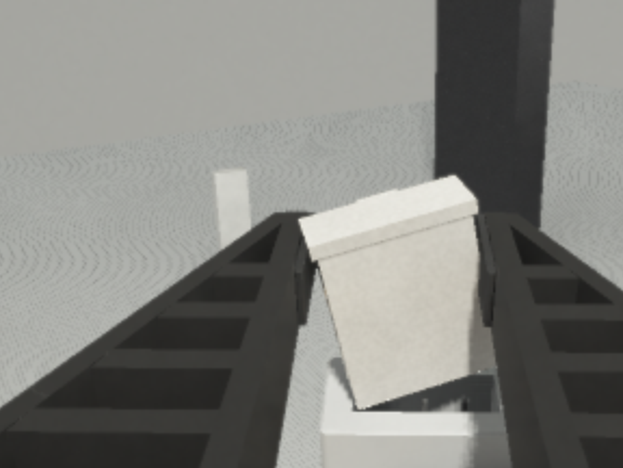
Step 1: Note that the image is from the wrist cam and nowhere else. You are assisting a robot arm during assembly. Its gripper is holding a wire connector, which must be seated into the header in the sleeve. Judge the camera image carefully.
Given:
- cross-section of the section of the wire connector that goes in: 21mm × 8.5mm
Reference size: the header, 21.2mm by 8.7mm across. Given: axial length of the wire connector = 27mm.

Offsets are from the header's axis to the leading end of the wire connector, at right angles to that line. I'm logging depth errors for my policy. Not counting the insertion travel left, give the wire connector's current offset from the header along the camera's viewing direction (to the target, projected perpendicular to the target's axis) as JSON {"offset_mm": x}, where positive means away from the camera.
{"offset_mm": 1.8}
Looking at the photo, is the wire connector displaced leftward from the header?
Yes
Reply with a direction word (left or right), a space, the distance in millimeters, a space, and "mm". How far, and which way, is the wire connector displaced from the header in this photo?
left 0.8 mm
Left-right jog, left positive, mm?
-0.8 mm
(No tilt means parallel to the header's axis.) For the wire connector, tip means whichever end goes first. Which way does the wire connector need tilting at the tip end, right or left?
Left
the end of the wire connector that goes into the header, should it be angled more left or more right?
left
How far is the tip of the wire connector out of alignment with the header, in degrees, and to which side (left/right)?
11 degrees, right
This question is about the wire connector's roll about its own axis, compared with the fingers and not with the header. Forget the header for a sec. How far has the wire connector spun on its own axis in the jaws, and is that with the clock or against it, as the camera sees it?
15 degrees against the clock
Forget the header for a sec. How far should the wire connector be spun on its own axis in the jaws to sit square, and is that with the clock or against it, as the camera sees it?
15 degrees with the clock
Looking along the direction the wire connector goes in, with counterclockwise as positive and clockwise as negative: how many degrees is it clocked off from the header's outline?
15°
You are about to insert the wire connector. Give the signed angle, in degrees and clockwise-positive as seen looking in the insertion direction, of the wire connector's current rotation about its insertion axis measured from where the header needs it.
-15°
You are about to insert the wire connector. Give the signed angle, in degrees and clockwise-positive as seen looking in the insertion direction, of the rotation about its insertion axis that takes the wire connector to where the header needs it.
+15°
